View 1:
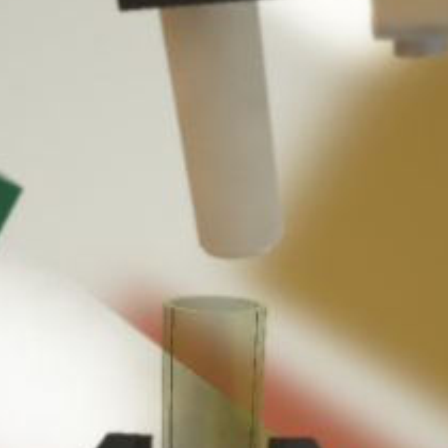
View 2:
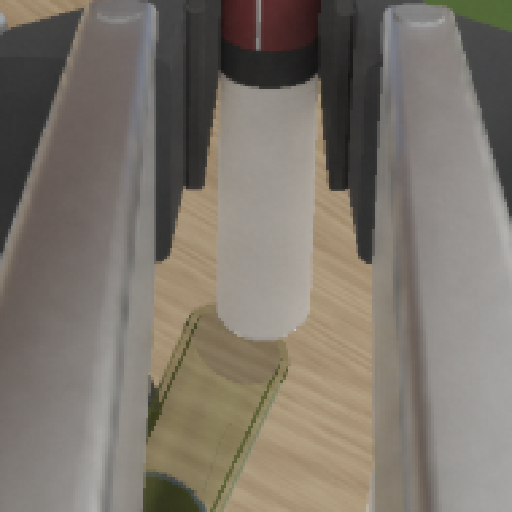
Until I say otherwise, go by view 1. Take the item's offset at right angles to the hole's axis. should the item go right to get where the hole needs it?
no
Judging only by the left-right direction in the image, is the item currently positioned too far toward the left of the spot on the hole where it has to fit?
No
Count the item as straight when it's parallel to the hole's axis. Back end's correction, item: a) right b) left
a
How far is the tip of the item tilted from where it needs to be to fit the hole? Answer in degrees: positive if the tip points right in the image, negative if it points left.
+10°
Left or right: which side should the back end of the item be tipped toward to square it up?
Right
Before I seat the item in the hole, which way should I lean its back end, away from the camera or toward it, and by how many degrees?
Away from the camera, by 18 degrees.
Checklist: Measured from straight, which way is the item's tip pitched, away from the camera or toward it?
The tip is pitched 18° away from the camera.
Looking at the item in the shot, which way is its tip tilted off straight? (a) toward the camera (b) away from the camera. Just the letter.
b
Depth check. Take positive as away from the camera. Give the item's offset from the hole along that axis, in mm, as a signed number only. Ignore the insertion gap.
-1.6
